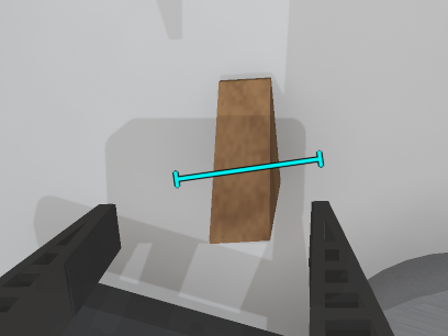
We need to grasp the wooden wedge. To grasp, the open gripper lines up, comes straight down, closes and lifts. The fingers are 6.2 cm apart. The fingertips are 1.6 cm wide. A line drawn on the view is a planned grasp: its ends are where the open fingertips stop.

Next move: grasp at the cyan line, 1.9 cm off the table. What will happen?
It's held firmly, and lifts cleanly.
